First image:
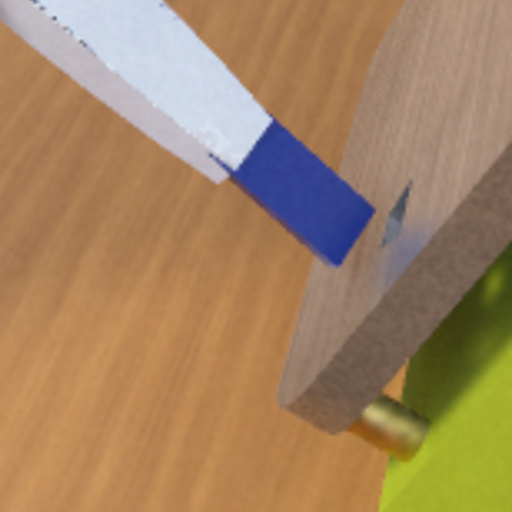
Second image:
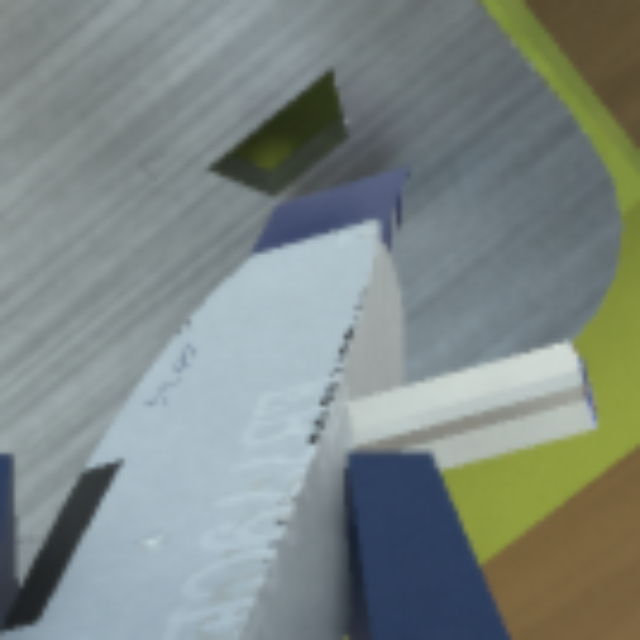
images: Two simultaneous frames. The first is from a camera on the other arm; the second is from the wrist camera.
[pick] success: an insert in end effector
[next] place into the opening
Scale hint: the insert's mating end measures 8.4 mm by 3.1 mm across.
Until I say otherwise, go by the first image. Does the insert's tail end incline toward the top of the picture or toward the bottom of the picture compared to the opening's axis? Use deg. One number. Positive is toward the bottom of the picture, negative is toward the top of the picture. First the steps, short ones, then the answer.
Leading end at (349, 244)
30 mm back along its center line: (118, 39)
If it were straight, that would be at (85, 86)
The difference has a component of 57.5 px toward the top of the picture
At about 10.51 px/mm, that's 57.5 / 10.51 = 5.5 mm
Its tail end leans asin(5.5 / 30) = 11° that way, so its leading end points toward the bottom of the picture
So: -11
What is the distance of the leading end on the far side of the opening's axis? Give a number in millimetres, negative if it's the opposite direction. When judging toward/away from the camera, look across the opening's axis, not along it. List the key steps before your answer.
The first image: leading end at (349, 244), opening at (395, 218)
The second image: leading end at (351, 207), opening at (290, 143)
Let g be the gap along the axis, d the offset away from the first image's camera, and s the offset downward in the first image
s ≈ 4.4 mm
In the first image it looks 2.6 mm out along the axis: 0.98 g + 0.21 d = 2.6
In the second image it looks 4.4 mm out along the axis: 0.28 g + 0.87 d + 0.42 s = 4.4
Solving: g = 2.2 mm, d = 2.2 mm
So: 2.2
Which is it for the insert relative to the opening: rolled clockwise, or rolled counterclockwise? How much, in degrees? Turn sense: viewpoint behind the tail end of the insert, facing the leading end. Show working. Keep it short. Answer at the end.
Across its leading end, its midline runs from (331, 272) to (367, 216)
Matched to the opening, that would run from (340, 265) to (359, 223)
So it's rolled about 21° clockwise
So: clockwise, 21 degrees
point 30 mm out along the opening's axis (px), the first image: (129, 58)
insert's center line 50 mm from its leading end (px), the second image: (220, 519)
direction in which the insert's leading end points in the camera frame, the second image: [0.17, -0.17, 0.97]
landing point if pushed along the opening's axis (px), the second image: (349, 197)
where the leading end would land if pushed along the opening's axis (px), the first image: (367, 255)
